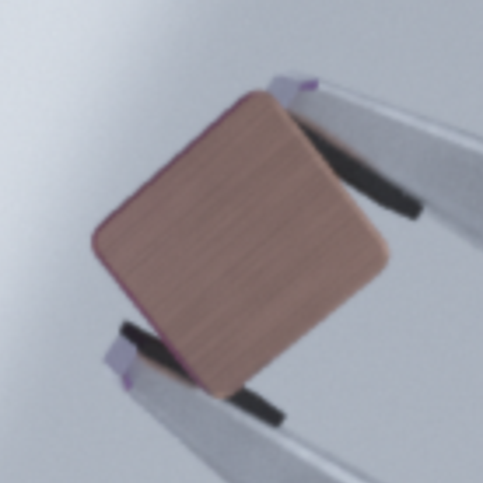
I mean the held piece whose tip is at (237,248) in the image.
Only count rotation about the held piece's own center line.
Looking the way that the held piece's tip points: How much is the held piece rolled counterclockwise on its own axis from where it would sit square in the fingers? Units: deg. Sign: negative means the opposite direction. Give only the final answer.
19

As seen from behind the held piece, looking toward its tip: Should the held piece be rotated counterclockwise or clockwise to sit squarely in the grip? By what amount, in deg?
clockwise, 19 degrees

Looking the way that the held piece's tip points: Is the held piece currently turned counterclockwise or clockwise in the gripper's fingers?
counterclockwise
